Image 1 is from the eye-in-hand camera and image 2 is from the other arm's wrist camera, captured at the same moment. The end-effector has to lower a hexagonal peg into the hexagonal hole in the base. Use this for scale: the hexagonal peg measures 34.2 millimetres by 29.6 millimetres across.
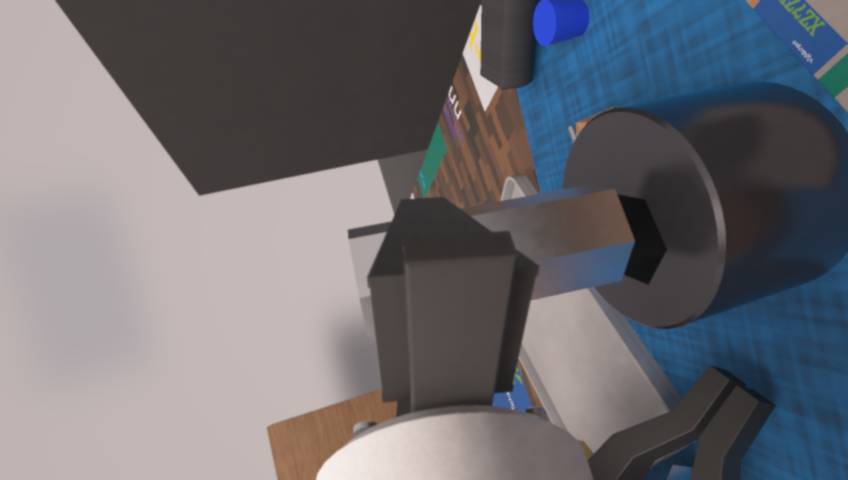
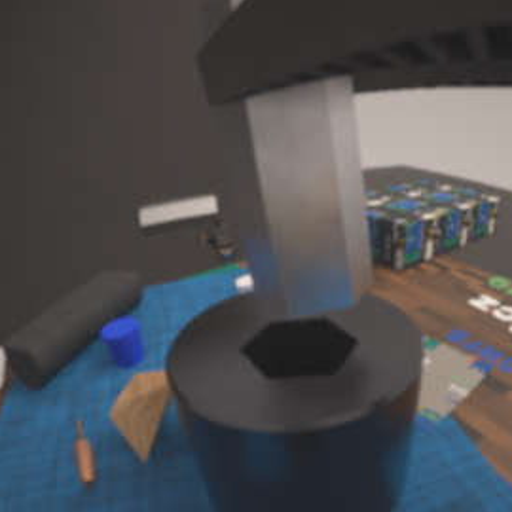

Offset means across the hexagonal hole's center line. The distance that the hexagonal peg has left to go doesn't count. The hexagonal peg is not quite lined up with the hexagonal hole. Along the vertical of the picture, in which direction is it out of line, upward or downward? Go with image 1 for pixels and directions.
Upward

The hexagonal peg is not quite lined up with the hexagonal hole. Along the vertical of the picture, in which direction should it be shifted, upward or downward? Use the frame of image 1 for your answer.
Downward

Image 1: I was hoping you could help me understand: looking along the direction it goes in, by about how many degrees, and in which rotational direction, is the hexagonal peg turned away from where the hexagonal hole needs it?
3° counterclockwise

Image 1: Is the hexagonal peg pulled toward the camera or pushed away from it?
pulled

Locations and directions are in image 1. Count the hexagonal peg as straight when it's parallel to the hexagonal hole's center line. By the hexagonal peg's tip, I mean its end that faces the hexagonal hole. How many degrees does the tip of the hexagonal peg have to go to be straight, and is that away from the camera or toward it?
6°, away from the camera

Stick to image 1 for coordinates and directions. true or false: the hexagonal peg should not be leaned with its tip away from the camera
false

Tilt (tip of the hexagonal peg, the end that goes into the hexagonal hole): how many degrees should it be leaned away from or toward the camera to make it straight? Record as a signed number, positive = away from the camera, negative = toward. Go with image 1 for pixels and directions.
6°

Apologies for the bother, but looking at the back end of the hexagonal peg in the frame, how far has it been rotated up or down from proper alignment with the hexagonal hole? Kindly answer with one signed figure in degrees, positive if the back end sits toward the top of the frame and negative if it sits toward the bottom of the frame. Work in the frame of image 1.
+4°

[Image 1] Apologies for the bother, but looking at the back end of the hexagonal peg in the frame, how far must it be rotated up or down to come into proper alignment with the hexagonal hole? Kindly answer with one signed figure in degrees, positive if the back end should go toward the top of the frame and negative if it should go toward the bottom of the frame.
-4°
